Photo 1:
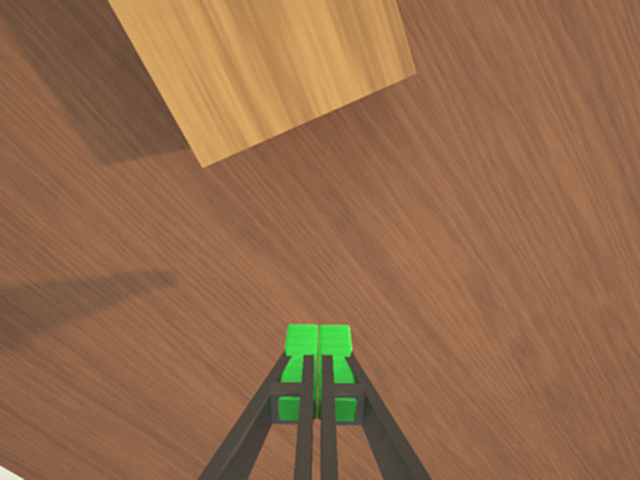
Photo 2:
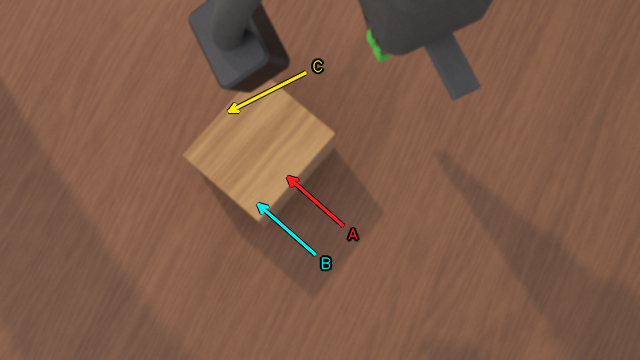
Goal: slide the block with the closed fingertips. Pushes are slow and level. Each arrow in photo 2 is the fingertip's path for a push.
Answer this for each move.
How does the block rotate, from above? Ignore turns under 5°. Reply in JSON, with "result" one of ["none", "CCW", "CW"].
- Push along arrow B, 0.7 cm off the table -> {"result": "CW"}
